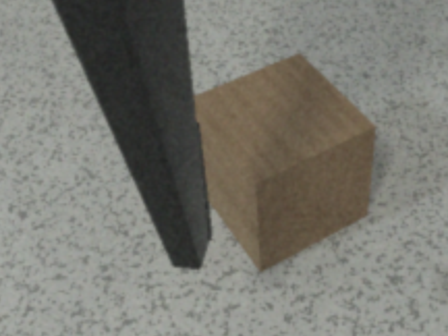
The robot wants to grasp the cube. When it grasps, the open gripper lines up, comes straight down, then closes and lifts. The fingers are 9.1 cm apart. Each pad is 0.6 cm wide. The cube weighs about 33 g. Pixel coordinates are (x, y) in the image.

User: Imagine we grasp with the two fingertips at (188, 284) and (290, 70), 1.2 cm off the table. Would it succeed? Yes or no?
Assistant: No
